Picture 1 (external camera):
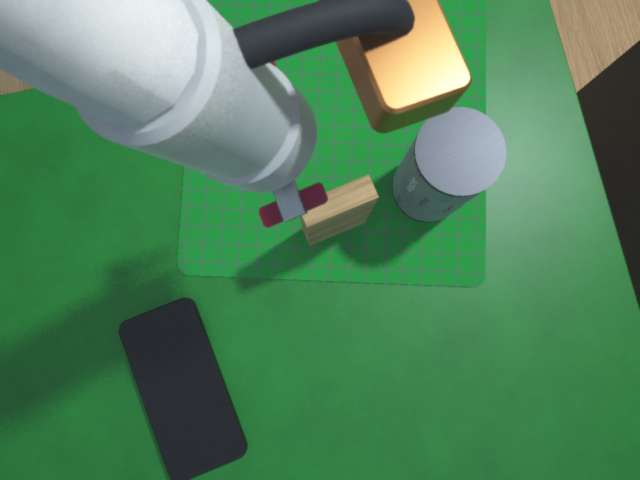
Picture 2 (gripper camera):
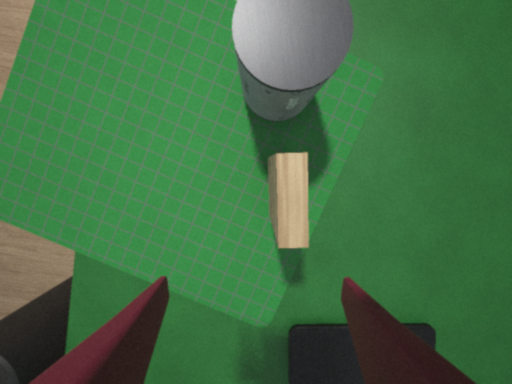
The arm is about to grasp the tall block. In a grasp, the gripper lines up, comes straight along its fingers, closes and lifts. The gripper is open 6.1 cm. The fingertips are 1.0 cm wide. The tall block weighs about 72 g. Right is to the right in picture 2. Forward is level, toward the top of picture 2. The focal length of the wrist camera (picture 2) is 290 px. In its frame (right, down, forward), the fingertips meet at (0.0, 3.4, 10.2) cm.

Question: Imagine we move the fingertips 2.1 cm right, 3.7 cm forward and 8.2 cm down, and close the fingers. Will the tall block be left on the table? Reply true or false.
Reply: false

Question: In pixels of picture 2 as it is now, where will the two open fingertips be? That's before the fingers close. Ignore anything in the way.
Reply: (239, 173) and (337, 174)

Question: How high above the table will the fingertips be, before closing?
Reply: 10.7 cm

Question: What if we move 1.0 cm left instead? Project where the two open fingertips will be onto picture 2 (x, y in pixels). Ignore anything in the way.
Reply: (138, 287) and (312, 288)

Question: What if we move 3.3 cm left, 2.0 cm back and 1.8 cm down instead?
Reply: (103, 313) and (248, 314)

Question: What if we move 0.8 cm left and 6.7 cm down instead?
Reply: (190, 238) and (294, 238)

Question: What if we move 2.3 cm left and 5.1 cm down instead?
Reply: (154, 245) and (270, 246)

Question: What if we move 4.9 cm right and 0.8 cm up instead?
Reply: (312, 297) and (501, 299)

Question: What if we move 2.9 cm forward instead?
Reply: (166, 203) and (344, 205)

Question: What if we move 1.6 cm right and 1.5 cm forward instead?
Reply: (213, 246) and (389, 247)

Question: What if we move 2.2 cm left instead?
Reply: (105, 287) and (278, 288)
